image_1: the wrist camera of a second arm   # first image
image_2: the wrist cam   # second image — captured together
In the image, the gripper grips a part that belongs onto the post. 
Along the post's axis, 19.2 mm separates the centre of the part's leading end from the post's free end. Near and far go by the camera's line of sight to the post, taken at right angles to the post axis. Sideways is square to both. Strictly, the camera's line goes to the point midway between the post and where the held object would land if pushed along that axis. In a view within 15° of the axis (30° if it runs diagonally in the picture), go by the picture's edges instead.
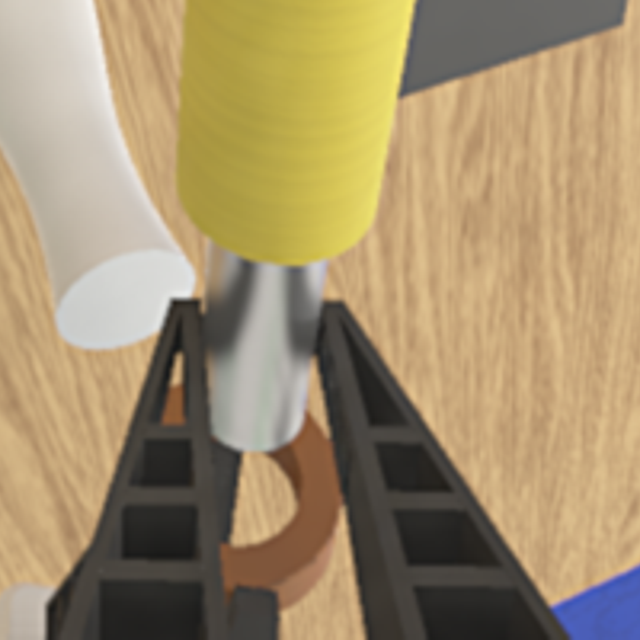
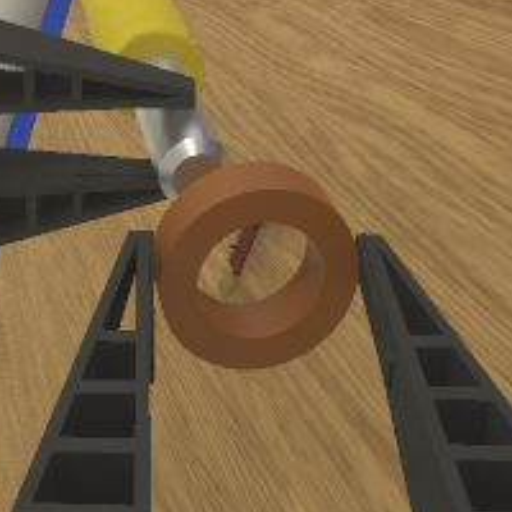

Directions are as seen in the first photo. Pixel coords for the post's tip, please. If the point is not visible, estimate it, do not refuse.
x=249, y=409
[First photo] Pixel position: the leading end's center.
x=231, y=473
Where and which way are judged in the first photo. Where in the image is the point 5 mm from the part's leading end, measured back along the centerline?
x=228, y=494
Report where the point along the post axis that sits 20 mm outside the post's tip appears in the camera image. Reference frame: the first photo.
x=238, y=499
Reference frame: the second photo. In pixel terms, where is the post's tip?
x=198, y=178
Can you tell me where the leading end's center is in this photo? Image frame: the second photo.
x=246, y=248
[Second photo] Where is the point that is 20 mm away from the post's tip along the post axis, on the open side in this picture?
x=228, y=248
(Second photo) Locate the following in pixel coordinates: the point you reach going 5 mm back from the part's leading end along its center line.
x=255, y=269
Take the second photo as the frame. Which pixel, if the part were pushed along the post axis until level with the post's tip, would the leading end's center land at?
x=216, y=181
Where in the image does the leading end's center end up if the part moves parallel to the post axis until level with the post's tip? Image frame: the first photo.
x=240, y=386
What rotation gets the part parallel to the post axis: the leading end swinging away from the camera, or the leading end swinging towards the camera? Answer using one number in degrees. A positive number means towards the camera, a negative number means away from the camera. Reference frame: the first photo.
0
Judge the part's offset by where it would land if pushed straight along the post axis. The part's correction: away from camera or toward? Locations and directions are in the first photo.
Toward the camera.
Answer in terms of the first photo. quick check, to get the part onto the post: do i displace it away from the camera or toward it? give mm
toward the camera, 2.9 mm
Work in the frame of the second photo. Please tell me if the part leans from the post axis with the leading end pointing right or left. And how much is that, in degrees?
0°
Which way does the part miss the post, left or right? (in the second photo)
right
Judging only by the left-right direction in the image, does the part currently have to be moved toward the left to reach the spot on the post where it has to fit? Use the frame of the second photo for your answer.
Yes
